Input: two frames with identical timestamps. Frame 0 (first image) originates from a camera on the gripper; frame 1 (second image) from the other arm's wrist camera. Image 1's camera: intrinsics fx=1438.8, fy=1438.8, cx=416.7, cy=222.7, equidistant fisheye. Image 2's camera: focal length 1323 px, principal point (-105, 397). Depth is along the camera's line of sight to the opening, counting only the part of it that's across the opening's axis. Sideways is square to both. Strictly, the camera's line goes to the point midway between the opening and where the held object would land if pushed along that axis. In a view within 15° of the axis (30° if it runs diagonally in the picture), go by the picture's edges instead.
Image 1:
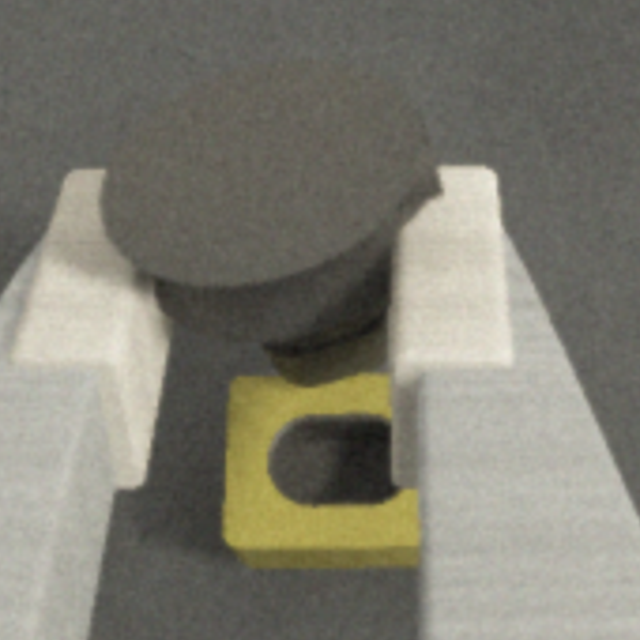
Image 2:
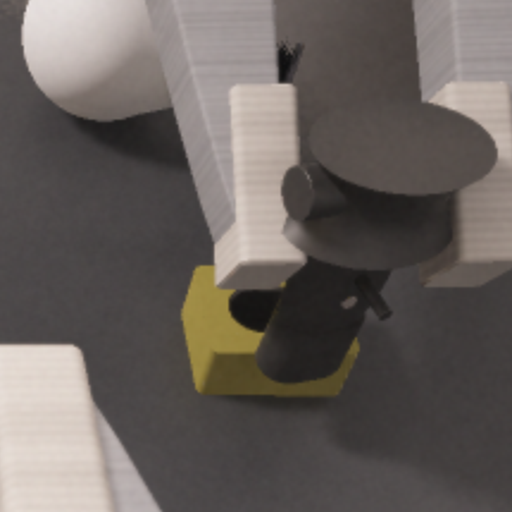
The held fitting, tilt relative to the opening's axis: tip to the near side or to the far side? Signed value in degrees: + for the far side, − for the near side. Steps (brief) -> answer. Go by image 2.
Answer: If it were straight, the held fitting would be seen about 43° from end-on
It's seen about 46° from end-on
Its upper end leans 46 - 43 = 3° to the far side, so its tip points to the near side
=> -3
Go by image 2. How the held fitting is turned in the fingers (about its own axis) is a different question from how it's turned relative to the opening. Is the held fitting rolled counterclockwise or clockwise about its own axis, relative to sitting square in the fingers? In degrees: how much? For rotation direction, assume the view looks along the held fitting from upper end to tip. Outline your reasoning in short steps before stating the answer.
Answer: Across its tip, its midline runs from (284, 341) to (308, 381)
Square in the fingers, that would run from (291, 341) to (302, 381)
So it's rolled about 16° counterclockwise
=> counterclockwise, 16°
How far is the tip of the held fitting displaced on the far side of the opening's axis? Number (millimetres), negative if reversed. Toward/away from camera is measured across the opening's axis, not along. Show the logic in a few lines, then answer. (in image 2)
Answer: Image 2: tip at (296, 361), opening at (275, 309)
Image 1: tip at (335, 343), opening at (340, 459)
Let g be the gap along the axis, d the offset away from image 2's camera, and s the offset to the right in image 2
s ≈ 6.5 mm
In image 2 it looks -7.0 mm out along the axis: 0.7 g + 0.71 d - 0.01 s = -7.0
In image 1 it looks 12.9 mm out along the axis: 0.28 g - 0.69 d + 0.67 s = 12.9
Solving: g = 1.9 mm, d = -11.6 mm
=> -11.6
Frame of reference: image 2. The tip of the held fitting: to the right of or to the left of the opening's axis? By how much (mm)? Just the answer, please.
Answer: right, 6.5 mm
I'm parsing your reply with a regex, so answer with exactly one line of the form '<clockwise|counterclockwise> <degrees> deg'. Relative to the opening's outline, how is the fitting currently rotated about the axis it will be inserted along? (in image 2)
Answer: counterclockwise 16 deg
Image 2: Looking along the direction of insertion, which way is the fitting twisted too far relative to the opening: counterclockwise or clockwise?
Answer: counterclockwise
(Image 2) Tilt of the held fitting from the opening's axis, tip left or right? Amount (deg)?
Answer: left, 2°
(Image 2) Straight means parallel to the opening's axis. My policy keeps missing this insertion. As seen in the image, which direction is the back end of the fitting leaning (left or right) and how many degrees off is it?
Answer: Right, 2 degrees
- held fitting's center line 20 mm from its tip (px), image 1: (308, 281)
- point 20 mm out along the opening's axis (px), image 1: (323, 405)
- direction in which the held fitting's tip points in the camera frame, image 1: [0.09, 0.39, 0.91]
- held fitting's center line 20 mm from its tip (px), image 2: (337, 277)
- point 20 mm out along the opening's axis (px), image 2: (307, 227)
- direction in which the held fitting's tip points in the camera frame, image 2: [-0.09, 0.63, 0.77]
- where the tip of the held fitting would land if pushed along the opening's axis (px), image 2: (293, 368)
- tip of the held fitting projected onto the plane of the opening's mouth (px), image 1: (337, 349)
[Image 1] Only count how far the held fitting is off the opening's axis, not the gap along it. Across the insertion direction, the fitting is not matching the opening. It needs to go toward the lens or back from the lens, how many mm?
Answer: Toward the lens, 12.9 mm.
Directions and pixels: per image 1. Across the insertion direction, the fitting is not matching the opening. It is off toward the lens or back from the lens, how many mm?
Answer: Back from the lens, 12.9 mm.
